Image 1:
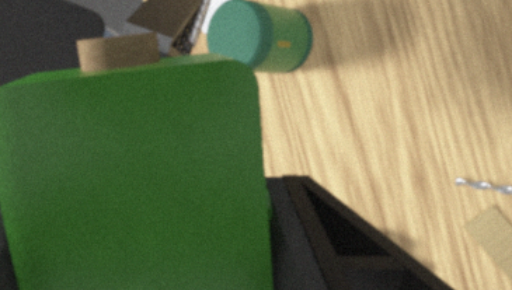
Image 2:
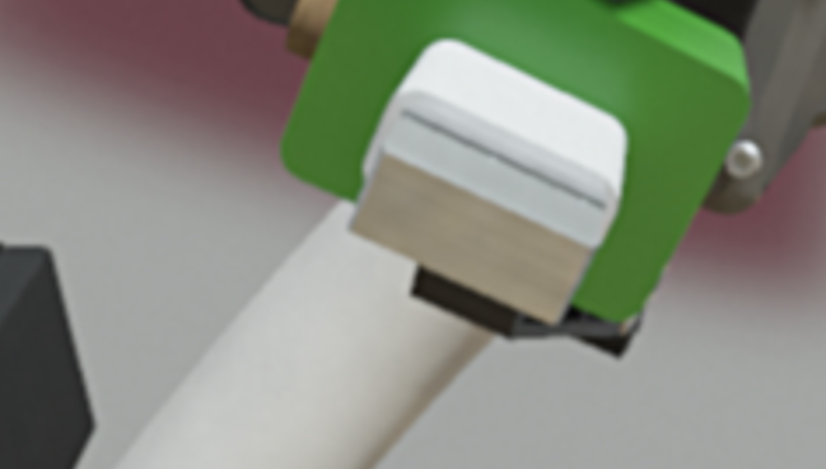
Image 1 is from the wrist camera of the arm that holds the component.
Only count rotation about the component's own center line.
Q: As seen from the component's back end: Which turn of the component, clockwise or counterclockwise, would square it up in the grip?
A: clockwise
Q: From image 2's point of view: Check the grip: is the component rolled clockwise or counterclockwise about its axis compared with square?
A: clockwise
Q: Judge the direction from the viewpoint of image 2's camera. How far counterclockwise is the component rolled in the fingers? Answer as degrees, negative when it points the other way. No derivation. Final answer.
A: -7
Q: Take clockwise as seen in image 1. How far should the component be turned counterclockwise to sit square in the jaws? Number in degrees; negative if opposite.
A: -7
